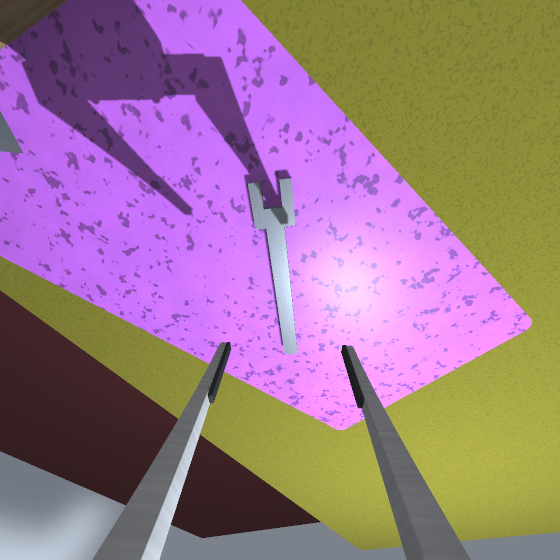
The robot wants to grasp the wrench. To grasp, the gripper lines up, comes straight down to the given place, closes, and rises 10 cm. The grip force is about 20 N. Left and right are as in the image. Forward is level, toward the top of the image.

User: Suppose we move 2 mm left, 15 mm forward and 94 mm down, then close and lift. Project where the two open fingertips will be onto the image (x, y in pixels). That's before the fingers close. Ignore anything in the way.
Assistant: (251, 263) and (319, 264)

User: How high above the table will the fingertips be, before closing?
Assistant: 7 mm

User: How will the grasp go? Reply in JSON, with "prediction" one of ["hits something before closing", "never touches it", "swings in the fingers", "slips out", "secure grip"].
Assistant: {"prediction": "secure grip"}
